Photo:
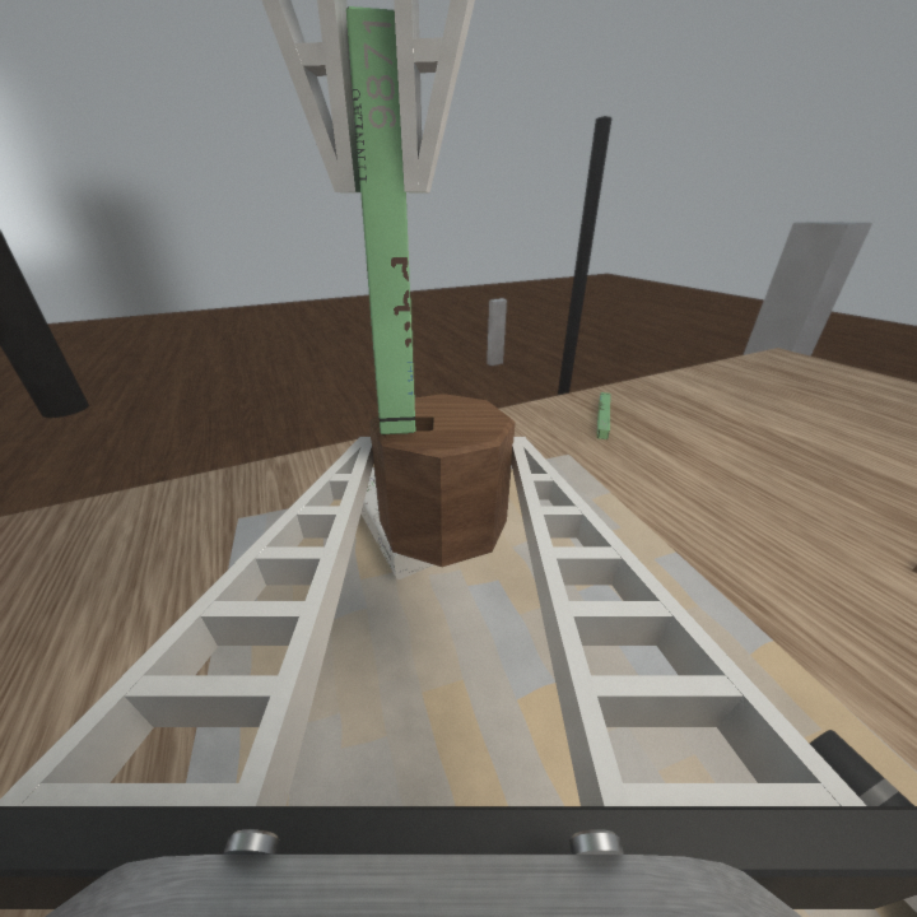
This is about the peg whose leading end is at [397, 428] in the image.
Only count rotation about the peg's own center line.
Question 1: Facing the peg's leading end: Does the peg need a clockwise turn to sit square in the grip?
no
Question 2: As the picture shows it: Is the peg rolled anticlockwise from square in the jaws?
yes
